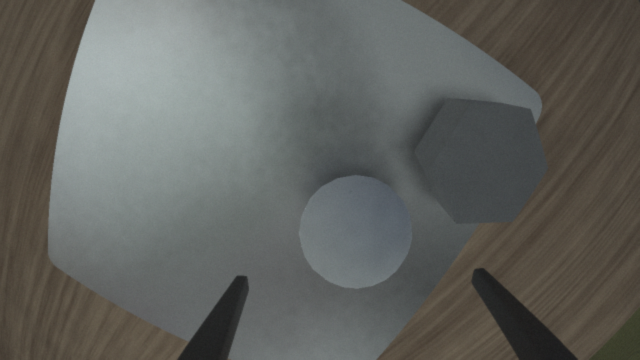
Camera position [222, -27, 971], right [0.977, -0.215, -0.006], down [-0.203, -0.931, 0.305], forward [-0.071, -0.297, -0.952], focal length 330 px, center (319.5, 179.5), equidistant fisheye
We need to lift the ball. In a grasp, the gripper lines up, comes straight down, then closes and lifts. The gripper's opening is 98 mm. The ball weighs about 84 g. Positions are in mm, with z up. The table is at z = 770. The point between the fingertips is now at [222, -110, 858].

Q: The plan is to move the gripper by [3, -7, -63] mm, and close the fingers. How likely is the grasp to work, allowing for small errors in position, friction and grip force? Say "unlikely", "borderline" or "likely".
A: likely

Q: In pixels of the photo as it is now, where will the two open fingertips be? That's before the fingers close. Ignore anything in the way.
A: [276, 229] and [437, 226]

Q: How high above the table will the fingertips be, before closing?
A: 26 mm

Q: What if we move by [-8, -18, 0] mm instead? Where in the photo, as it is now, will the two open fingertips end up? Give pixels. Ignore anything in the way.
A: [244, 315] and [456, 308]

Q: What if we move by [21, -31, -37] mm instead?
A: [313, 282] and [479, 273]

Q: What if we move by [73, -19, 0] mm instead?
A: [425, 286] and [587, 264]

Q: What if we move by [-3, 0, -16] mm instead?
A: [248, 263] and [453, 258]
